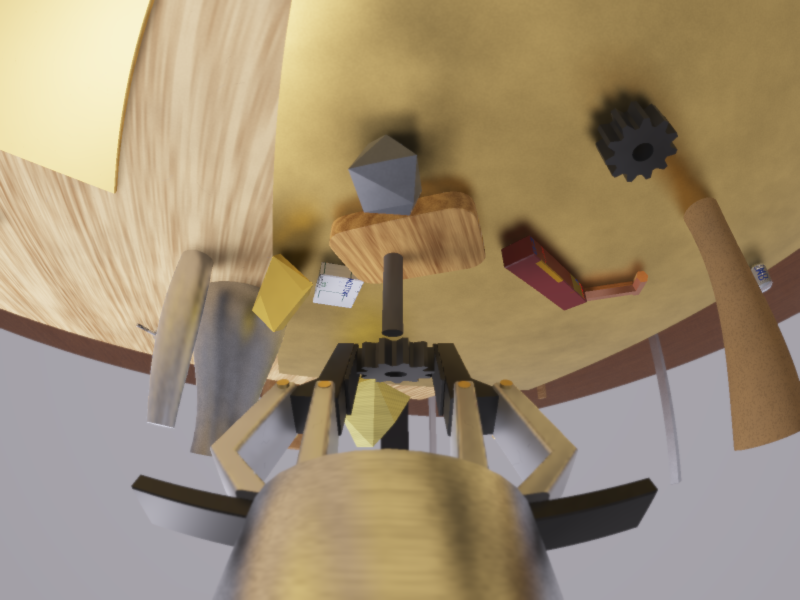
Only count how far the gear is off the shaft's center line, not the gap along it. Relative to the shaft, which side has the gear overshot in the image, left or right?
Right
